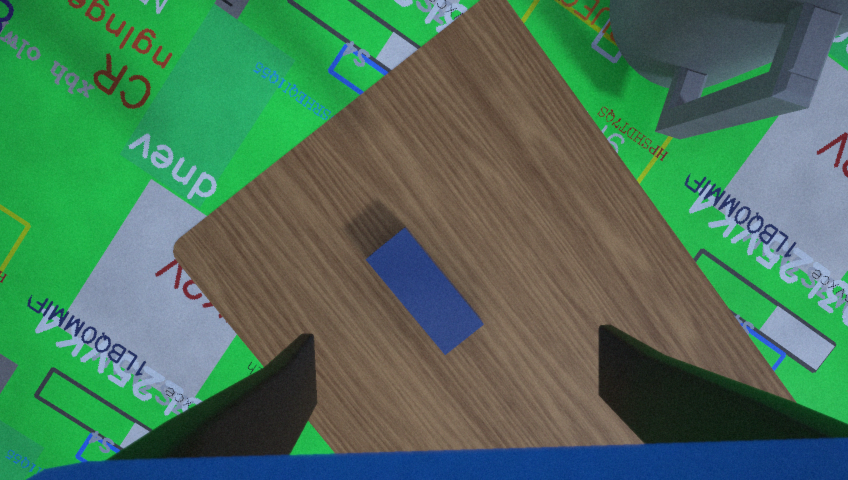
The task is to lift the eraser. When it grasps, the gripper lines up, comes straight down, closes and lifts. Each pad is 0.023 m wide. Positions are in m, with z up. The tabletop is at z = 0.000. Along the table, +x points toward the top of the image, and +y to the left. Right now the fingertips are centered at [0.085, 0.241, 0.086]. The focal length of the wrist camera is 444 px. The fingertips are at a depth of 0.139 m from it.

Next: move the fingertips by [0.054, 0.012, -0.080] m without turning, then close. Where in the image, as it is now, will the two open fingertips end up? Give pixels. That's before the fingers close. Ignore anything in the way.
[326, 199] and [510, 194]

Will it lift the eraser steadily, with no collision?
No.

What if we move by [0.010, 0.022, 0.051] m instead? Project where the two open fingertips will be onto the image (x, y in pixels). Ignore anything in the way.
[140, 418] and [592, 405]

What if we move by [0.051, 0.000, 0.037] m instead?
[271, 209] and [673, 198]

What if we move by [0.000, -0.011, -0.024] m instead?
[361, 345] and [601, 338]

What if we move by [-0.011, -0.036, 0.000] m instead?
[430, 404] and [710, 395]

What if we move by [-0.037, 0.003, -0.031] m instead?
[329, 433] and [557, 426]

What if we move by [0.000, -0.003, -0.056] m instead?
[352, 322] and [554, 316]

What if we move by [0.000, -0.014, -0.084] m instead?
[382, 306] and [559, 301]
